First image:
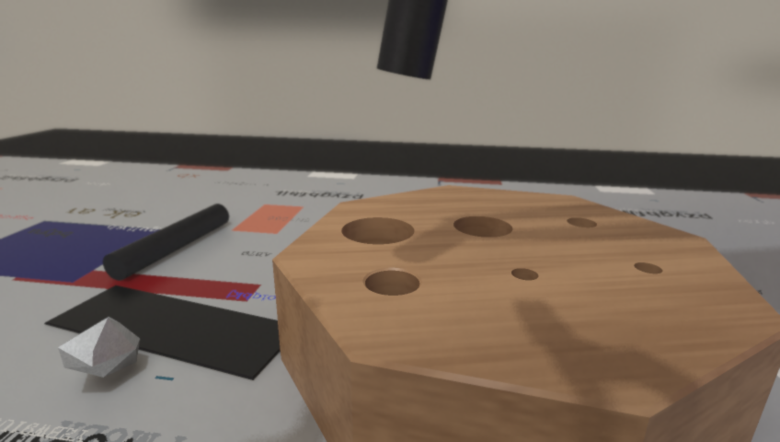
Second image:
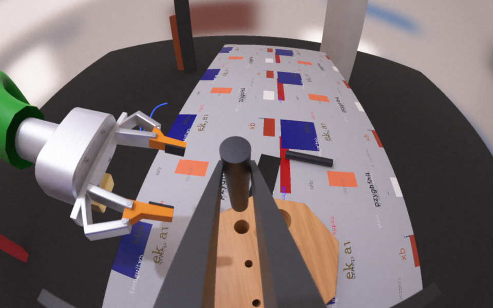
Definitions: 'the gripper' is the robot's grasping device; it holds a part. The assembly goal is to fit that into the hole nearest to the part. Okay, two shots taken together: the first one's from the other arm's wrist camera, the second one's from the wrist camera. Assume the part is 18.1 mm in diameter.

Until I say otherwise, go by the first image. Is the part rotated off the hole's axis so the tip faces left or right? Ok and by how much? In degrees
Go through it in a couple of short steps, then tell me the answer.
Tip at (403, 74)
20 mm back along its center line: (416, 7)
If it were straight, that would be at (405, 6)
The difference has a component of 11.6 px right
At about 3.23 px/mm, that's 11.6 / 3.23 = 3.6 mm
Its top leans asin(3.6 / 20) = 10° that way, so its tip points left
Final answer: 10 deg left
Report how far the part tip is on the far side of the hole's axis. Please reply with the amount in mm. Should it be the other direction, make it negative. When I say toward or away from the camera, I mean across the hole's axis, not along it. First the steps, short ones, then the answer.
The first image: tip at (403, 74), hole at (392, 280)
The second image: tip at (239, 203), hole at (241, 226)
Let g be the gap along the axis, d the offset away from the first image's camera, and s the offset to the right in the first image
s ≈ 2.6 mm
In the first image it looks 66.8 mm out along the axis: 0.88 g + 0.47 d = 66.8
In the second image it looks -0.8 mm across the axis (right is positive): 1.0 d - 0.04 s = -0.8
Solving: g = 76.3 mm, d = -0.7 mm
Final answer: -0.7
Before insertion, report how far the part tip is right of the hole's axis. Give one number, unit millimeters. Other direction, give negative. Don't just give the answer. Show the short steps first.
Tip at (403, 74), hole at (392, 280)
Gap along the axis ≈ 75.9 mm
Pushed straight in, it lands at (399, 281)
Its miss has a component of 6.8 px right
Scale that way ≈ 2.59 px/mm
Offset = 6.8 / 2.59 = 2.6 mm
Final answer: 2.6
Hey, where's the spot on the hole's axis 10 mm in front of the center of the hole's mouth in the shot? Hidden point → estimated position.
(392, 257)
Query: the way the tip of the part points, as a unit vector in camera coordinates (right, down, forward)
[-0.19, 0.91, 0.36]
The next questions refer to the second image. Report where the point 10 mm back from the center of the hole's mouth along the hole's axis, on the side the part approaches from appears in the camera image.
(241, 224)
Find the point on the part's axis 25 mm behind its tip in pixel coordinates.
(238, 195)
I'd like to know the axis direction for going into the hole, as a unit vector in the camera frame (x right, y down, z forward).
[0.00, 0.66, 0.75]
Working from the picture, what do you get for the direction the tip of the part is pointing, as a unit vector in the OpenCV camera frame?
[-0.01, 0.52, 0.86]
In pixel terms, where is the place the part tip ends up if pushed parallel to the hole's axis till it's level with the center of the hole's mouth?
(241, 228)
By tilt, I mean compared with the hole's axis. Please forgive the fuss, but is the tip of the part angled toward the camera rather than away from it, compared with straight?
No
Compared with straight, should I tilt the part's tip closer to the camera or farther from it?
Closer to the camera.
